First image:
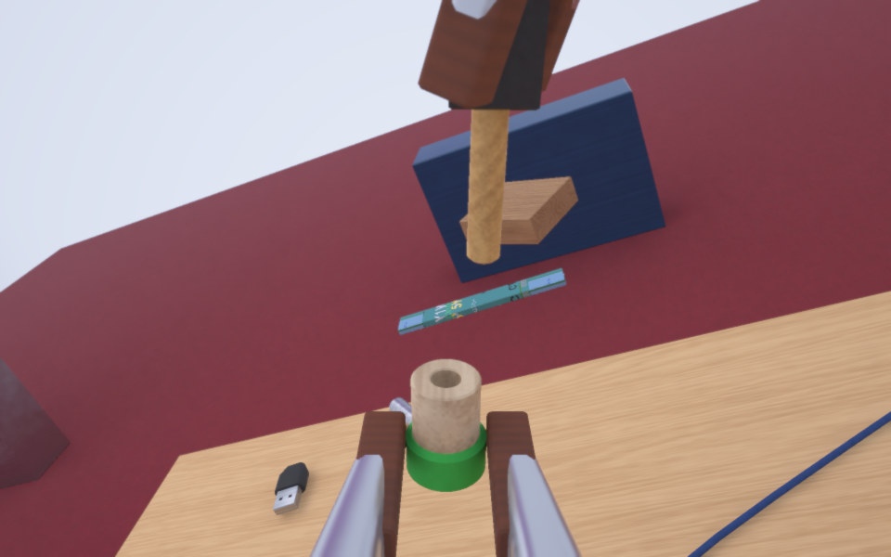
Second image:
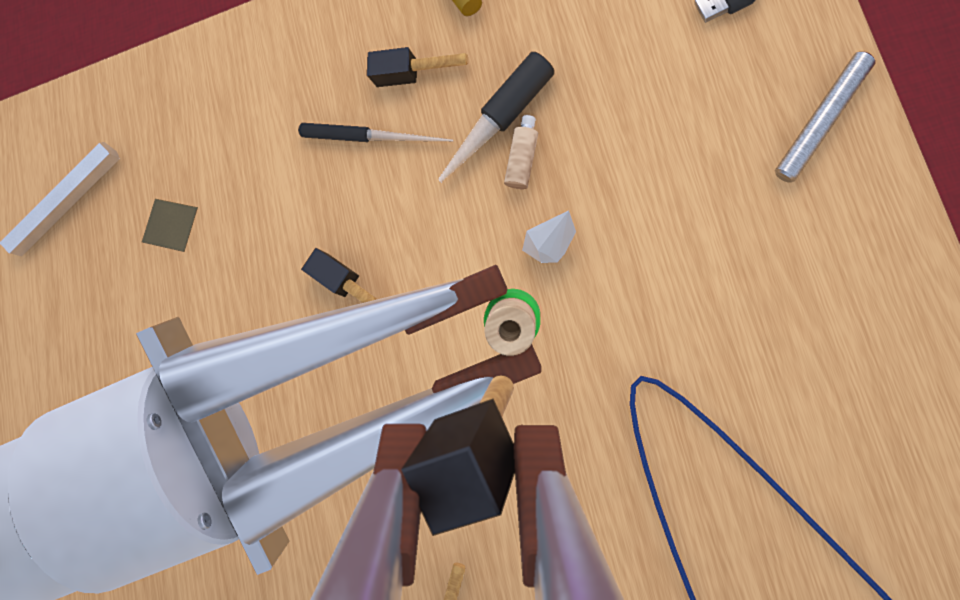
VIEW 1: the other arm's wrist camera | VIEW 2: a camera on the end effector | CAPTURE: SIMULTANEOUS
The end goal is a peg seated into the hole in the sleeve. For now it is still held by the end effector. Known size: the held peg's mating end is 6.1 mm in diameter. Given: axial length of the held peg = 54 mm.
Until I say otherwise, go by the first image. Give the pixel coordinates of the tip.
(483, 256)
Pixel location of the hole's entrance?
(446, 377)
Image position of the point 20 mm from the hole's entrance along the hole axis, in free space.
(446, 292)
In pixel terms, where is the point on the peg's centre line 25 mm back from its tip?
(489, 127)
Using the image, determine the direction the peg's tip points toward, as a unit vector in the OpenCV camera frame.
[-0.01, 0.84, 0.54]
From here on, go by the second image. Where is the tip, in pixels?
(502, 386)
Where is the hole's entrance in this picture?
(509, 331)
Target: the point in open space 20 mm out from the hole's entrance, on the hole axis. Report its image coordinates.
(506, 347)
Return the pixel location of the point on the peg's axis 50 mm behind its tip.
(455, 483)
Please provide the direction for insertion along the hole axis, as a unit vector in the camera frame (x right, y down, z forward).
[0.09, -0.15, 0.98]
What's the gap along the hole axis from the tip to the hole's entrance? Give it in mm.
29.3 mm
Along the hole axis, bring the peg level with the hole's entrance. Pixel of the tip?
(507, 356)
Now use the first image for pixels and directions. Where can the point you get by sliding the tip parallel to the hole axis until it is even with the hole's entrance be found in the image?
(479, 387)
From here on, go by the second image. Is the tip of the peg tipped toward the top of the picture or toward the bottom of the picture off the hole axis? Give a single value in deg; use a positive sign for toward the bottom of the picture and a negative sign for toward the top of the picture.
-4
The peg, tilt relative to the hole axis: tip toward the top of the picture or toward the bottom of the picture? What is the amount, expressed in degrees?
up, 4°
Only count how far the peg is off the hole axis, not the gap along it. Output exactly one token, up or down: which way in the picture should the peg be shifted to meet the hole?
up
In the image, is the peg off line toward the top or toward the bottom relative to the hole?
Toward the bottom
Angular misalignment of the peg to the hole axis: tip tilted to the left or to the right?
right
